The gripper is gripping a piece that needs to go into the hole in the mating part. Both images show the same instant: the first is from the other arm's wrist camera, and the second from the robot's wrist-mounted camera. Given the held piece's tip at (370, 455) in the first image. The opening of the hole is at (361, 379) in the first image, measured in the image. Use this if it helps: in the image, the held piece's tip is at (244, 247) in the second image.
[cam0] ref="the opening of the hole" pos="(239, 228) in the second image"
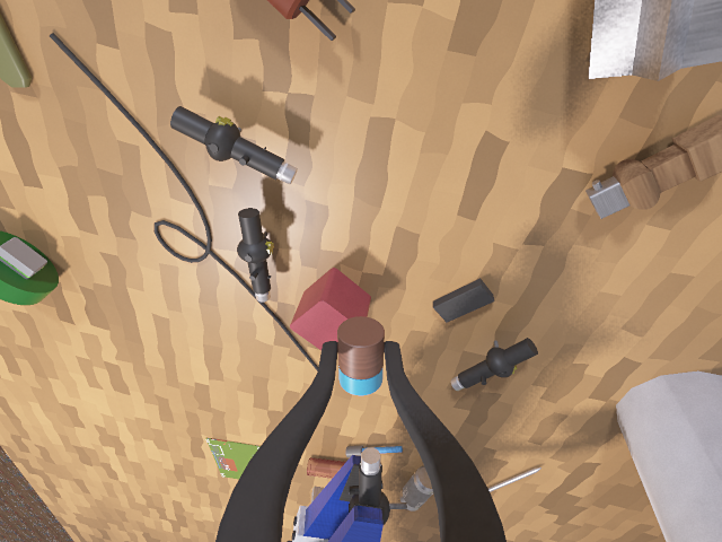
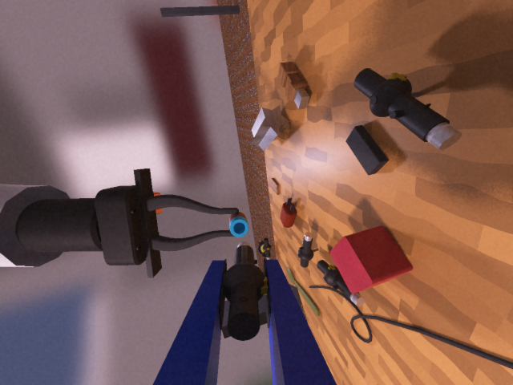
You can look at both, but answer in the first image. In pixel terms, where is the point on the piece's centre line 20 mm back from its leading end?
(370, 484)
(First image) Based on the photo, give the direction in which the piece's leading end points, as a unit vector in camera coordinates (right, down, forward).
[0.00, -0.90, -0.44]
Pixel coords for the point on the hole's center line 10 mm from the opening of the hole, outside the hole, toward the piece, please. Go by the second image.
(240, 232)
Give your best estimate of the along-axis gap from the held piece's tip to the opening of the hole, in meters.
0.048
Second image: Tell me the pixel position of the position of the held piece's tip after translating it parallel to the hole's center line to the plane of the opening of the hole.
(239, 223)
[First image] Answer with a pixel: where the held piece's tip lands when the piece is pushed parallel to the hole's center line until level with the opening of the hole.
(372, 379)
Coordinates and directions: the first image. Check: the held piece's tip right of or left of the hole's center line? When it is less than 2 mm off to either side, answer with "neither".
Right
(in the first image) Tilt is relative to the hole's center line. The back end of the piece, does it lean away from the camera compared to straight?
No
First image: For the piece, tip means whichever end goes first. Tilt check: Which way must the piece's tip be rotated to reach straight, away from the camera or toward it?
The tip must be rotated 5.6° toward the camera.
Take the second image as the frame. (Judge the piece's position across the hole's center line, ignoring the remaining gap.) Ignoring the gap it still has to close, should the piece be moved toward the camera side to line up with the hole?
No
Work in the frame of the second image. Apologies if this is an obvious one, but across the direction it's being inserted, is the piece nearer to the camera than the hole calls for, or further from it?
nearer
